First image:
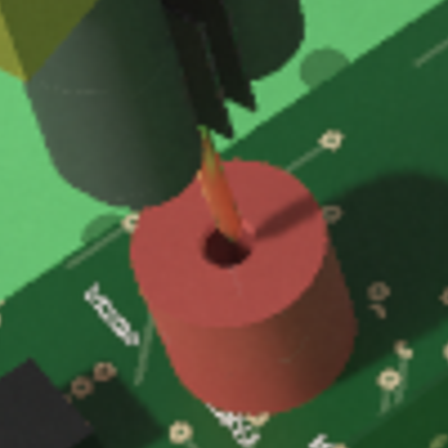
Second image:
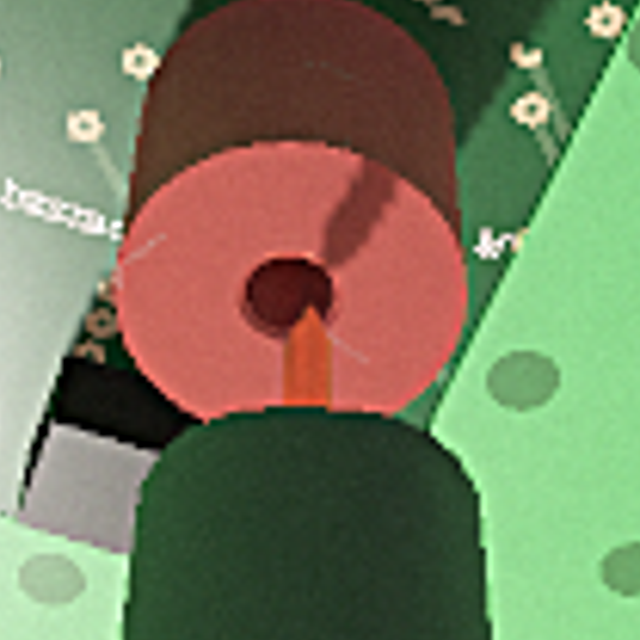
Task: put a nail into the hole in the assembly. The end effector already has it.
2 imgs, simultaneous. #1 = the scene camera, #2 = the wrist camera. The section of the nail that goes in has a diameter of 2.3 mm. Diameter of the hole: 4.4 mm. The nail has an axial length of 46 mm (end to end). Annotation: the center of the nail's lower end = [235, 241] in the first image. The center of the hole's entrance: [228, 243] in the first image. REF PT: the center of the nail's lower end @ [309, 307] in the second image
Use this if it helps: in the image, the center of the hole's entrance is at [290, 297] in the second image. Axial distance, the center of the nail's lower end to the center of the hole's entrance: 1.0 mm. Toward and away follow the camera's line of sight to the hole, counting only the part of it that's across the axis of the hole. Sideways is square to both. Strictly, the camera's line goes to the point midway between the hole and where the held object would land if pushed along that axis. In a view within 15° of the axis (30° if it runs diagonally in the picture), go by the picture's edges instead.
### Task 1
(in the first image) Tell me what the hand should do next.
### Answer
It's lined up and straight, so push it straight in.
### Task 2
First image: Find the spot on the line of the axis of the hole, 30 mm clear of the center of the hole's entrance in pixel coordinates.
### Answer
[161, 61]
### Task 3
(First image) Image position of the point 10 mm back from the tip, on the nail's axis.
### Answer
[214, 183]
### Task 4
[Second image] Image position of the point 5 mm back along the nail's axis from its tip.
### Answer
[307, 365]
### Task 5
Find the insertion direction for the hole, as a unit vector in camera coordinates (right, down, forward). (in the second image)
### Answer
[0.00, -0.54, 0.84]
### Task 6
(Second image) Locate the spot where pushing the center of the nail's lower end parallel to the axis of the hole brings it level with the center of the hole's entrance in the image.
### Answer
[309, 296]
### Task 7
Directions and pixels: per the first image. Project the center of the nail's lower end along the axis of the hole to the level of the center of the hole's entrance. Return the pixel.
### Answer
[237, 247]
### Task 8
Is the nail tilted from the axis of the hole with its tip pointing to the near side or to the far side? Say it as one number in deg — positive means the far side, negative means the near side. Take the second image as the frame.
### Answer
0
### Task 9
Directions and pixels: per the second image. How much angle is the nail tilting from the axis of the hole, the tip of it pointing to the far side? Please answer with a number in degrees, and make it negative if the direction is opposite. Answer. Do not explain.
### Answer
0
